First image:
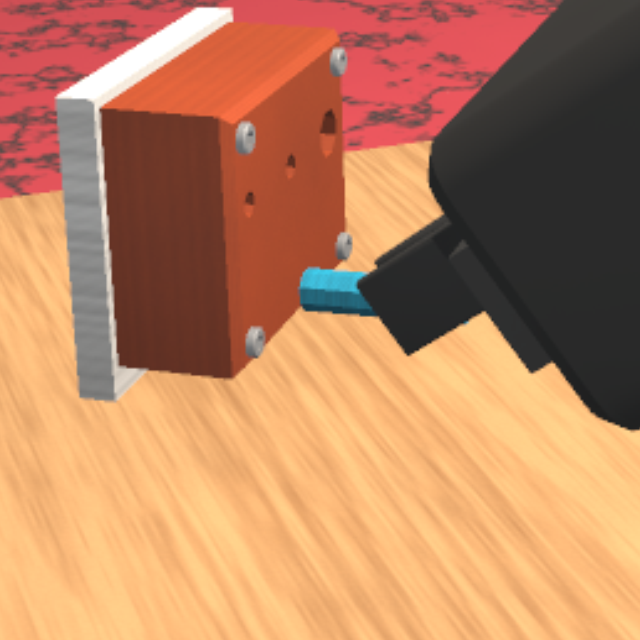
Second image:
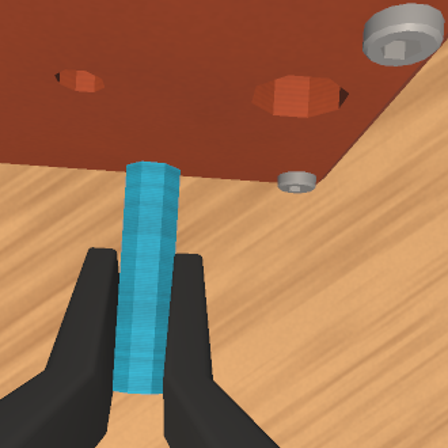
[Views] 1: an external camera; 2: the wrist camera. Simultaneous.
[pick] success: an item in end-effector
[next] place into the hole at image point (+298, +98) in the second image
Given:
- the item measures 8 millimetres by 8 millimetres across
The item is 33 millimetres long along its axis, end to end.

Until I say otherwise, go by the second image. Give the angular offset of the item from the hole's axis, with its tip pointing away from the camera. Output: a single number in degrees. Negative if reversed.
1

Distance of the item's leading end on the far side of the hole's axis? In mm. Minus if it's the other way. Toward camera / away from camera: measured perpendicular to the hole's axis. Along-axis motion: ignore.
27.4

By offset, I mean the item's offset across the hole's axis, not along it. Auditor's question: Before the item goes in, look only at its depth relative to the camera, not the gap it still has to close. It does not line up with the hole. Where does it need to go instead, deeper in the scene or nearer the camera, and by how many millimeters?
Nearer the camera, 27.4 mm
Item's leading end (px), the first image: (306, 289)
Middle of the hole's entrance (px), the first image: (328, 132)
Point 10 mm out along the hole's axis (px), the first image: (375, 136)
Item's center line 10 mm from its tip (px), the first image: (353, 293)
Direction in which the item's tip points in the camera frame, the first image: [-0.96, -0.07, 0.28]
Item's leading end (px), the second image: (153, 170)
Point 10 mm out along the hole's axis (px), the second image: (293, 197)
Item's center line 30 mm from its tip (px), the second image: (141, 368)
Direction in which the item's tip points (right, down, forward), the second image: [0.06, -1.00, 0.02]
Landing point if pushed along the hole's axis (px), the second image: (153, 169)
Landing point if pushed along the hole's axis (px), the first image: (305, 289)
